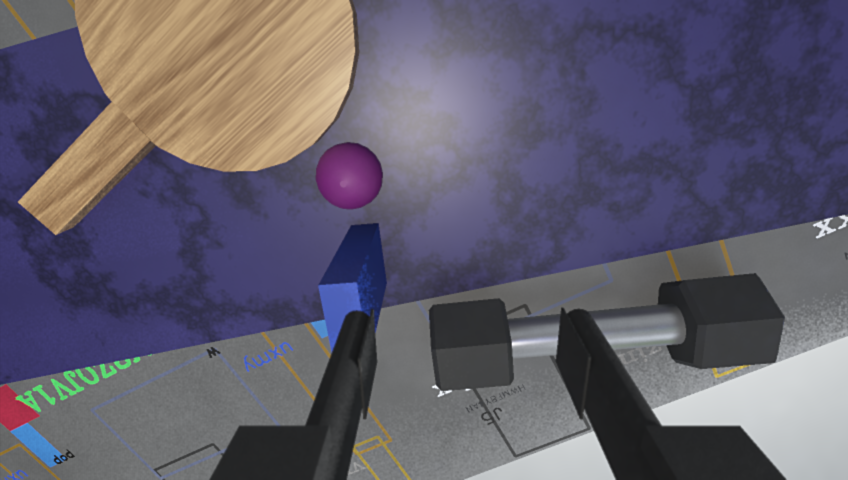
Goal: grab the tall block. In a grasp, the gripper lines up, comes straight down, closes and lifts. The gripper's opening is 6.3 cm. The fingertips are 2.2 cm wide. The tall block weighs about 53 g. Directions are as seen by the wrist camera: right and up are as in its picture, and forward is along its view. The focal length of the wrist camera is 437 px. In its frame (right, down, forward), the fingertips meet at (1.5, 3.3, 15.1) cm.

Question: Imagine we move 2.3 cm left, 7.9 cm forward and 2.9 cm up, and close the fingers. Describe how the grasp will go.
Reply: A finger hits the tall block on the way in.
